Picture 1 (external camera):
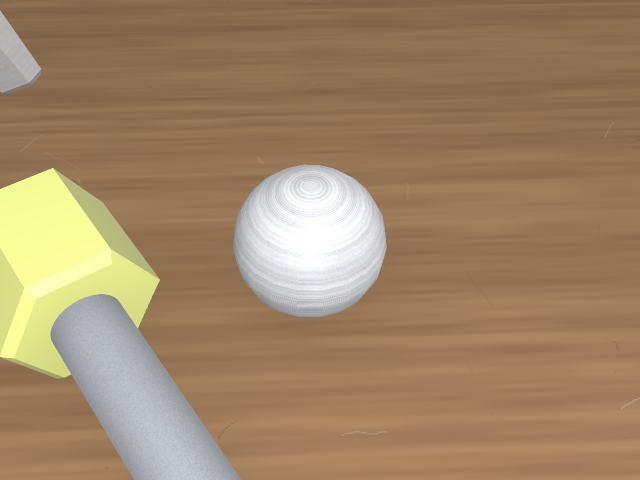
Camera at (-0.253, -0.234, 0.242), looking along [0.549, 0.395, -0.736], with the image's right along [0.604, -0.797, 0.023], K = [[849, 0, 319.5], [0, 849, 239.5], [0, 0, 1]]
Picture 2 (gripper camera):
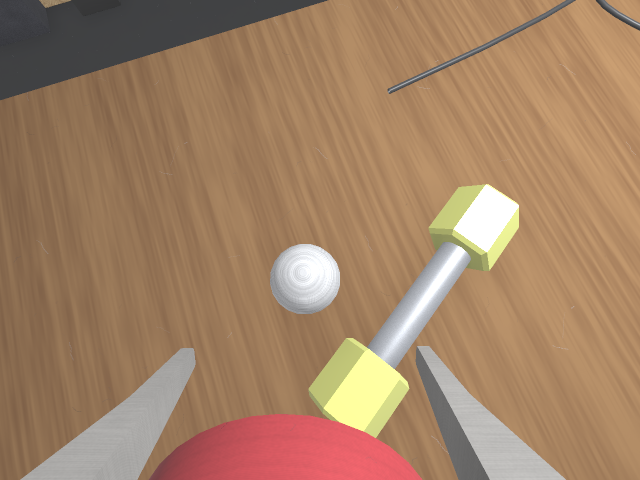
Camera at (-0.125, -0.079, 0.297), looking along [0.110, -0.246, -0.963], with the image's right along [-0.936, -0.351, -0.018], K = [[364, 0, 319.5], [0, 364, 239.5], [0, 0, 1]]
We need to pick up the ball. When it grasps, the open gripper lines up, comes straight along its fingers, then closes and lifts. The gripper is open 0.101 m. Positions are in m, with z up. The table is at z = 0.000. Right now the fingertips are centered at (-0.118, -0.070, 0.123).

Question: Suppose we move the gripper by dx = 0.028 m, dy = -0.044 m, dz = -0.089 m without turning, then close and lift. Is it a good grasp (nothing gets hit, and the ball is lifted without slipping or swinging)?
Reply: Yes
